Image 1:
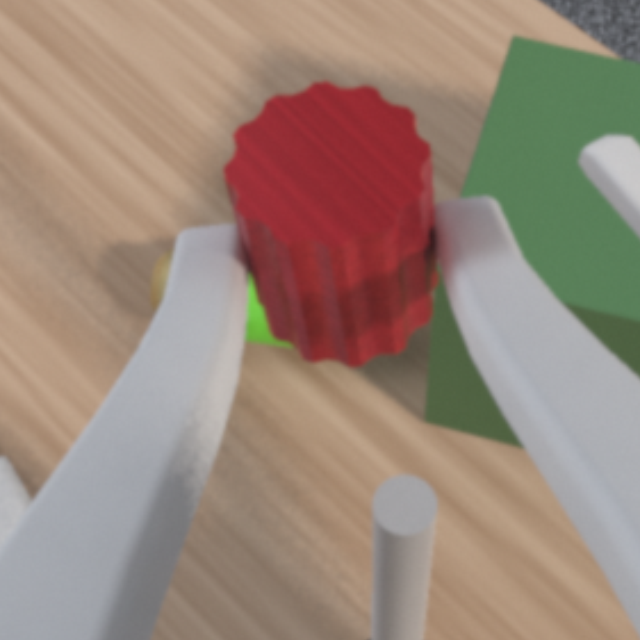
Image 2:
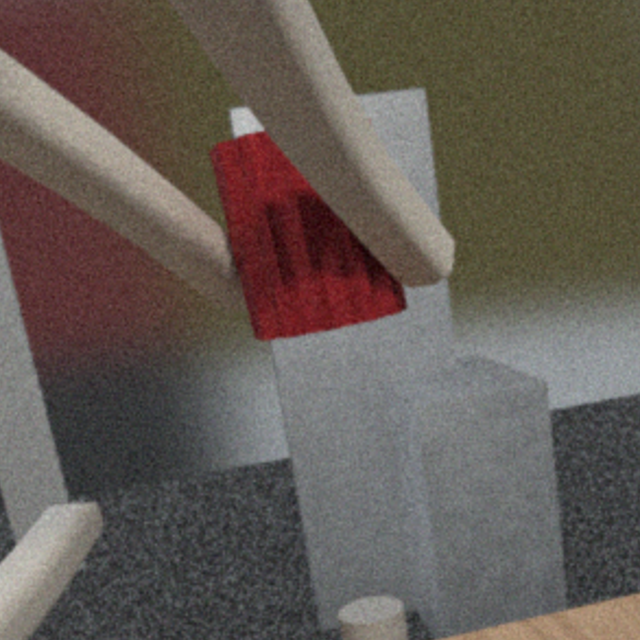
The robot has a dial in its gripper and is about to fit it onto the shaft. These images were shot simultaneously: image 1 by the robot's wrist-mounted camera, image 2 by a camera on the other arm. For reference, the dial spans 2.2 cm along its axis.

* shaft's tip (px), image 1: (404, 504)
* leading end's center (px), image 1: (347, 288)
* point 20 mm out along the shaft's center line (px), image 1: (409, 429)
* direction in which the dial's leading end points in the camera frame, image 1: [0.05, 0.53, 0.85]
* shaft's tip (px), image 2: (370, 609)
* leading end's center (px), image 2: (331, 324)
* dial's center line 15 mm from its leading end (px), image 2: (303, 195)
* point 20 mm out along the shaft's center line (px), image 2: (345, 448)
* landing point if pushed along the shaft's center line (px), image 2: (370, 574)
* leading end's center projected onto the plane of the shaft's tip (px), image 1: (351, 430)
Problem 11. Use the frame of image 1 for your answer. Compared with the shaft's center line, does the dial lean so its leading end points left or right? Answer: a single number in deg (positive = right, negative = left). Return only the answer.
4
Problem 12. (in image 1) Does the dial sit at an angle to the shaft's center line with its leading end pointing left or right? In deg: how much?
right, 4°
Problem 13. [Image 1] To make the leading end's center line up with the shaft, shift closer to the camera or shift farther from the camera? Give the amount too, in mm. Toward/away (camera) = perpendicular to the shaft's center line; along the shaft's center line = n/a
closer, 10 mm
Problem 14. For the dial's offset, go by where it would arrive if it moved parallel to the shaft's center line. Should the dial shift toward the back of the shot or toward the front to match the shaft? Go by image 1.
Toward the front
